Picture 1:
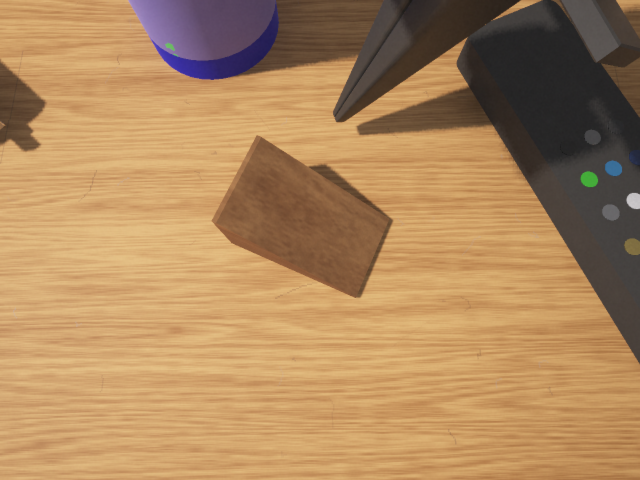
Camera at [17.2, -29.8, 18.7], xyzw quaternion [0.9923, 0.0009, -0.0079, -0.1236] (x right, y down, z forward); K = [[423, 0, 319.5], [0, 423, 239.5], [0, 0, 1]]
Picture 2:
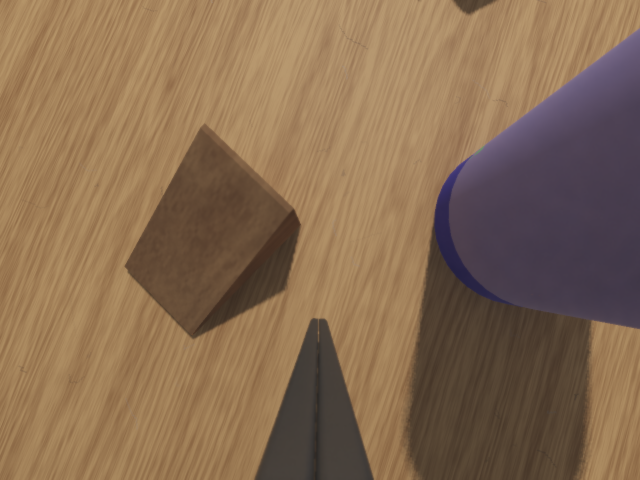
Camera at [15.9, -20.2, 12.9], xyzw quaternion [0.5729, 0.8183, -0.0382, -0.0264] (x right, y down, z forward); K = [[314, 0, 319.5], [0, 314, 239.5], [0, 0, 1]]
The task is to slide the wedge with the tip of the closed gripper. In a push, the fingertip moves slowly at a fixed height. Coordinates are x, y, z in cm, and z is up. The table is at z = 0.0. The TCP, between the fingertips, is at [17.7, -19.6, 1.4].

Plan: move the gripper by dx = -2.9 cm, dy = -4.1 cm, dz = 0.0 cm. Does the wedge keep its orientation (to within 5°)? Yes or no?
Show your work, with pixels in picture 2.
The push goes from [318, 322] to [241, 209].
In picture 2, it goes mostly up.
The center of mass is at [221, 226].
The push's line passes right of the center of mass.
Pushing up, right of the center of mass, turns it counterclockwise.
Answer: No
